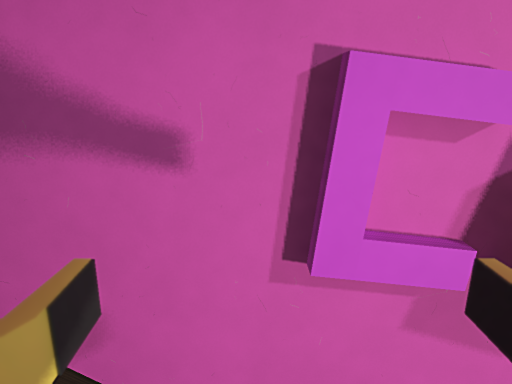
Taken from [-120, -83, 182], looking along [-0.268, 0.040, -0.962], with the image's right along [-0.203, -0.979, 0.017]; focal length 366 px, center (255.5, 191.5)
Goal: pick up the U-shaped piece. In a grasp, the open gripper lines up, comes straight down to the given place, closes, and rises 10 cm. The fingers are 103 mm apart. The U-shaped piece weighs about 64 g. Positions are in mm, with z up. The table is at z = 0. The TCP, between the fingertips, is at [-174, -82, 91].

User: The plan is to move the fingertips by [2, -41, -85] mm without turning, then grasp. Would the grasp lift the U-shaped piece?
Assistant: Yes.

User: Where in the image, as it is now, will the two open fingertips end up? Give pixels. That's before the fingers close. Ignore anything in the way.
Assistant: [246, 177] and [453, 177]
